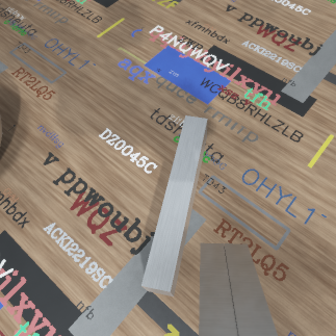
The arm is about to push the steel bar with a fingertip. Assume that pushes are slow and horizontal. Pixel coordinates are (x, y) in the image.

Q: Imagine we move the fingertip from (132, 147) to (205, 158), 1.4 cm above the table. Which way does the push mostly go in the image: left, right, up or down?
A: right

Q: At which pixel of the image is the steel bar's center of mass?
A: (180, 198)

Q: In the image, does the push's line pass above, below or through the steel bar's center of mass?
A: Above it

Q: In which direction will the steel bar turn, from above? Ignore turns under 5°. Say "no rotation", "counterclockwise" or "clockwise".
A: clockwise
